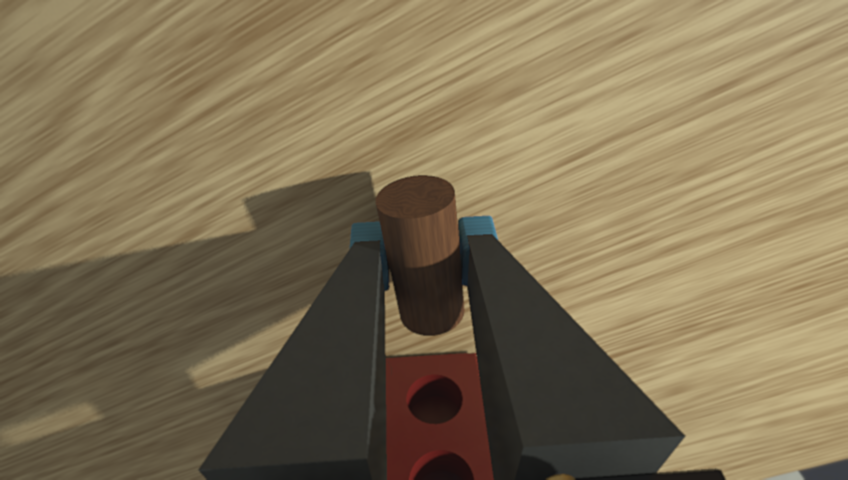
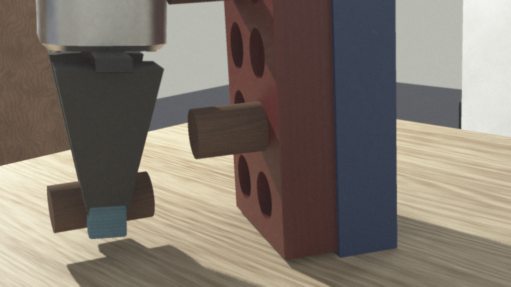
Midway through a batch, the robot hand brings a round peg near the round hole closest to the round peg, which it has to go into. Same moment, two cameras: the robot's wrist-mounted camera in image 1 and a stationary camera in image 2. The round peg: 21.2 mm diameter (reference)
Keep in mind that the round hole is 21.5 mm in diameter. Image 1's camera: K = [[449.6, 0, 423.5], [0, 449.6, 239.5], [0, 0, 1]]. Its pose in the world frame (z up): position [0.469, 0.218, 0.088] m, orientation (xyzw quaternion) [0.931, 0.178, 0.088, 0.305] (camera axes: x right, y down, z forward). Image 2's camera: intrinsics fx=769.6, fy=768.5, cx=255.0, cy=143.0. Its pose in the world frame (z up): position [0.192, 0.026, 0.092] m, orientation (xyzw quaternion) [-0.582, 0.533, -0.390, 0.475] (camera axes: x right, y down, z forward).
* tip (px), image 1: (432, 310)
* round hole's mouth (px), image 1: (434, 398)
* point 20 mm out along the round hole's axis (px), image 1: (433, 365)
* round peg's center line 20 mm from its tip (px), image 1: (425, 263)
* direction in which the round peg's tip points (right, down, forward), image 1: [0.11, 0.79, 0.61]
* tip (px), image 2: (148, 193)
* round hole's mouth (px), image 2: (244, 177)
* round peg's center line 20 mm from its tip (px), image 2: (105, 200)
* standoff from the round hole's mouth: 45.6 mm
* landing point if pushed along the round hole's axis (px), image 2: (244, 180)
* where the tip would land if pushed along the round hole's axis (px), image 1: (434, 394)
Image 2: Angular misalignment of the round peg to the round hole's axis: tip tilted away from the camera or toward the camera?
away
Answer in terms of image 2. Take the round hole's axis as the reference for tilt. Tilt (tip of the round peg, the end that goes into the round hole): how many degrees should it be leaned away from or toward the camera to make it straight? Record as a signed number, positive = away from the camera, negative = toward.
-5°
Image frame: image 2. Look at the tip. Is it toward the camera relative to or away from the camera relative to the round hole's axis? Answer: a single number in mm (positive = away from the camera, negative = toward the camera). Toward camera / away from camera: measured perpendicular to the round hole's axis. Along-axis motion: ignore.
+0.5
